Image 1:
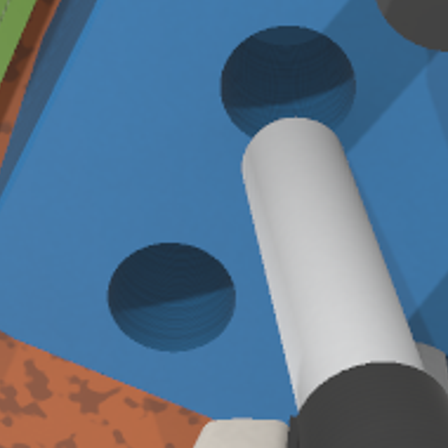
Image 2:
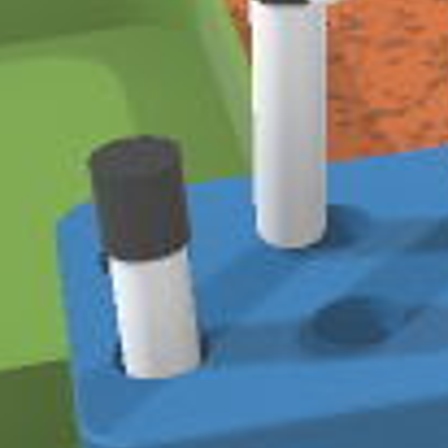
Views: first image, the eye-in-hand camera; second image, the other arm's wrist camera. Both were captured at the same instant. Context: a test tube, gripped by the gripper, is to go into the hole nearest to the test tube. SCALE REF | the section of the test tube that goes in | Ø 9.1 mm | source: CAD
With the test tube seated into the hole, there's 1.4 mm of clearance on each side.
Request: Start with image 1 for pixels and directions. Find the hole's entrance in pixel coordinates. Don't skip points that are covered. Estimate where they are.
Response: (287, 87)

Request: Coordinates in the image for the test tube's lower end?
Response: (291, 158)

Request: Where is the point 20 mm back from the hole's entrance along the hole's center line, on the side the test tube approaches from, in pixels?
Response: (291, 208)

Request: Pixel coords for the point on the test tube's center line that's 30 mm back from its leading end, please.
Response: (355, 370)

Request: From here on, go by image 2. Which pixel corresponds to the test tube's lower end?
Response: (291, 229)

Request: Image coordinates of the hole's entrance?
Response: (329, 226)

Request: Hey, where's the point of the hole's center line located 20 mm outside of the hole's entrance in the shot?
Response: (315, 90)

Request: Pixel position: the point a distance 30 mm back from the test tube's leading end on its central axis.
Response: (288, 30)

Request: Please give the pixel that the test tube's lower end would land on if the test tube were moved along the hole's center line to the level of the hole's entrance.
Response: (292, 243)

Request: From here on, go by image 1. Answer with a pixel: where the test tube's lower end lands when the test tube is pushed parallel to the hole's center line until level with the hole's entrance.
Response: (291, 147)

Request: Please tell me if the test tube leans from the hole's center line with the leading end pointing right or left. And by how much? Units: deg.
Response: Left, 8°

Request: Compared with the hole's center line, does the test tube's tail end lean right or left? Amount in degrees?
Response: Right, 8°

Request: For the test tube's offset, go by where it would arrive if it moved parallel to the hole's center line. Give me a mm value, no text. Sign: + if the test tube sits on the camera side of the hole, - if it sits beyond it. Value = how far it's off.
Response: -6

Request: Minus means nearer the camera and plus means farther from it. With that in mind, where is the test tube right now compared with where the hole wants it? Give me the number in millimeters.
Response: +6 mm
